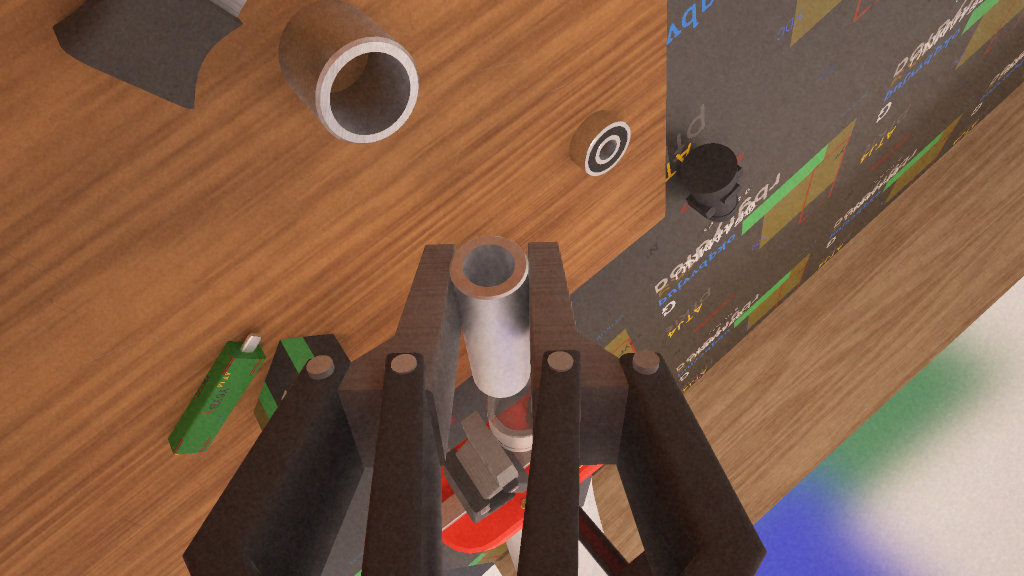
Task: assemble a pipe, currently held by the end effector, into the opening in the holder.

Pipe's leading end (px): x=501, y=370
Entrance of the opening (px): x=519, y=403
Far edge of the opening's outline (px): x=519, y=377
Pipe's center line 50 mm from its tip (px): x=490, y=277
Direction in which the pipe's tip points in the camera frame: [0.03, 0.56, 0.83]
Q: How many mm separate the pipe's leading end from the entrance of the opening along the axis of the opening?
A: Unclear when looking along the axis: about 6 to 26 mm. A side view would help.
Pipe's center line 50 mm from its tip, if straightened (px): x=496, y=300
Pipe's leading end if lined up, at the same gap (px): x=520, y=382
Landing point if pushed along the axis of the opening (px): x=502, y=392
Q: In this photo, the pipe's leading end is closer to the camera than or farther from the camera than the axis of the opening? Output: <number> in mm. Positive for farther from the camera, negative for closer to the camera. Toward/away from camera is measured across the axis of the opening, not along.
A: 4
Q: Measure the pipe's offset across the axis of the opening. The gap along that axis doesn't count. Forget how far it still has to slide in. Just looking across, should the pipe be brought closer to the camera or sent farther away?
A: closer
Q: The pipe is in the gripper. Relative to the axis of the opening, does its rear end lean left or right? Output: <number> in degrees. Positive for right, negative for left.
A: -1.8
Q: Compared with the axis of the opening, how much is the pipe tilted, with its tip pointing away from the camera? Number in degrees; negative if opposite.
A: -7.0
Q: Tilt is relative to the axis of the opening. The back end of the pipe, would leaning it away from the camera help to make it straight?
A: No
